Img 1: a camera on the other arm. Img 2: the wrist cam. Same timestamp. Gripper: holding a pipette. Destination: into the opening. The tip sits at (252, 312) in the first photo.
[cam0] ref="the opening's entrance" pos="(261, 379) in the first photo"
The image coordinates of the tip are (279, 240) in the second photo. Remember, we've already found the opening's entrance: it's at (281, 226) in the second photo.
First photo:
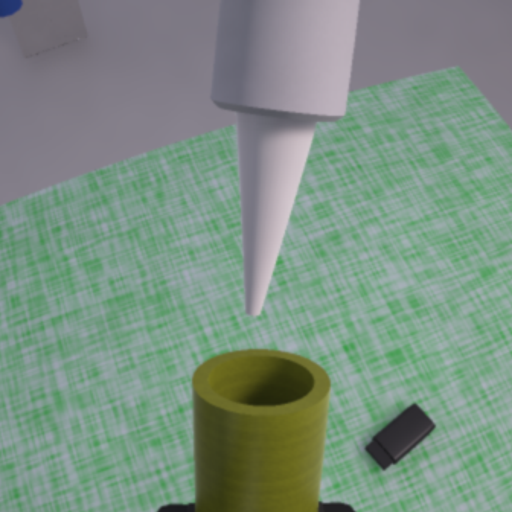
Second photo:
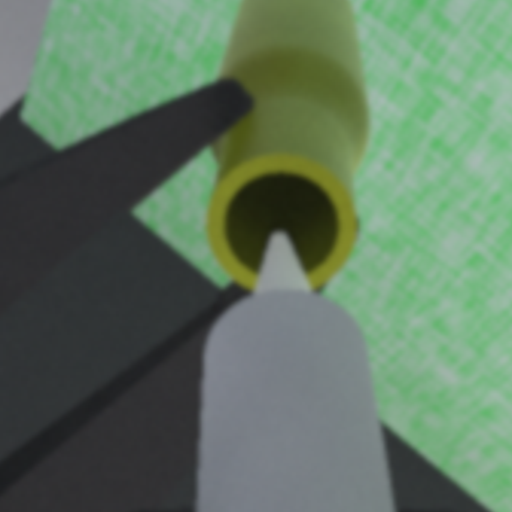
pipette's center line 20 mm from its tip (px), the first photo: (268, 181)
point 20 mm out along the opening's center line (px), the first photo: (265, 255)
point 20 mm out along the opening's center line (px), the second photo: (277, 282)

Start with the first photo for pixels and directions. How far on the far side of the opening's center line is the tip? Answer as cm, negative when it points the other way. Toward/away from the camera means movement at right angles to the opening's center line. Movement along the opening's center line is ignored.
+0.1

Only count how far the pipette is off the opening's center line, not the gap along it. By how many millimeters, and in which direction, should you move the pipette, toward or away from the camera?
1 mm toward the camera
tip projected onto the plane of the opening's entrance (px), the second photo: (281, 212)
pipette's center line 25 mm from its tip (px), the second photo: (284, 334)

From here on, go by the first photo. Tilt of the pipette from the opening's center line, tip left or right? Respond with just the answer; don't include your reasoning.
left

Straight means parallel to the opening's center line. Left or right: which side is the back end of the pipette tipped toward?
Right
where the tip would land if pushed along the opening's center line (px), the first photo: (251, 375)
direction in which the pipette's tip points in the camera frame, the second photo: [0.00, -0.41, 0.91]
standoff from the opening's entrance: 1.1 cm

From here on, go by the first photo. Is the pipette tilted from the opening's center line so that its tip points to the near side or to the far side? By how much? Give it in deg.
0 deg

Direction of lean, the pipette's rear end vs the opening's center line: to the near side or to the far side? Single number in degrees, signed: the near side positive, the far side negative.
0

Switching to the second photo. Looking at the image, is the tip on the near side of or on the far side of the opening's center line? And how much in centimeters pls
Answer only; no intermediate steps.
0.2 cm to the near side
